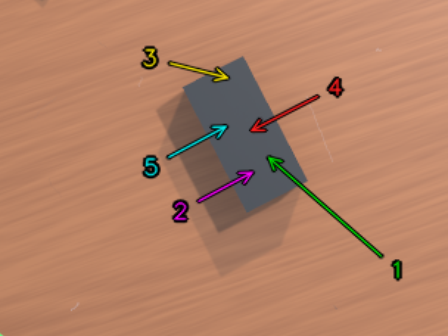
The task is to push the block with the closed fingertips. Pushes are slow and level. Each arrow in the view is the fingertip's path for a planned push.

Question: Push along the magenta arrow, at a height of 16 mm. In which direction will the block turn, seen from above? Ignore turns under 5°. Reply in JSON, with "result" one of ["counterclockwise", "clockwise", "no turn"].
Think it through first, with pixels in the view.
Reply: The push goes from [198, 201] to [251, 172].
In the view, it goes mostly right.
The center of mass is at [244, 134].
The push's line passes below the center of mass.
Pushing right, below the center of mass, turns it counterclockwise.
Answer: {"result": "counterclockwise"}
